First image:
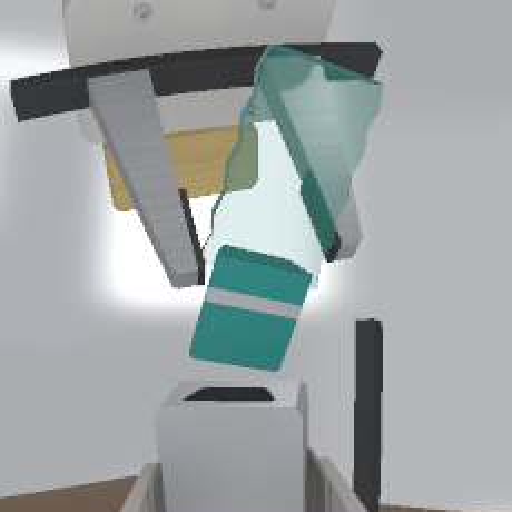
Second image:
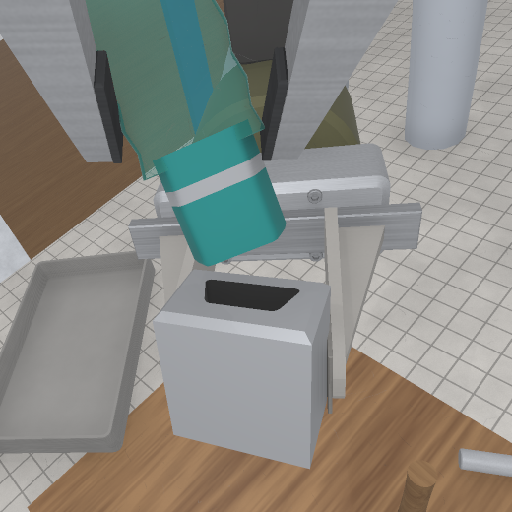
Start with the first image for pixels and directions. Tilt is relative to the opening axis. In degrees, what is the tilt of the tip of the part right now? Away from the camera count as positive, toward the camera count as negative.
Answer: +10.7°

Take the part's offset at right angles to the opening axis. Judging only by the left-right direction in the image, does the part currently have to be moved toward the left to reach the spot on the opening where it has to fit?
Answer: Yes

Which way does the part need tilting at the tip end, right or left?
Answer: Right

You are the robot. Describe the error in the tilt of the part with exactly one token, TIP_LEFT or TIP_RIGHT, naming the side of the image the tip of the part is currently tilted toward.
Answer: TIP_LEFT

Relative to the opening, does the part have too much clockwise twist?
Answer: No.

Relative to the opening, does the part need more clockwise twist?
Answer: Yes.

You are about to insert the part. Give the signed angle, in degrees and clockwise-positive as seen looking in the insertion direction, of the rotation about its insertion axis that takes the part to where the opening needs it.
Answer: +22.3°

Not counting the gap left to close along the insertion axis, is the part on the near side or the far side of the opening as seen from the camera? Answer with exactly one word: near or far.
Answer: near
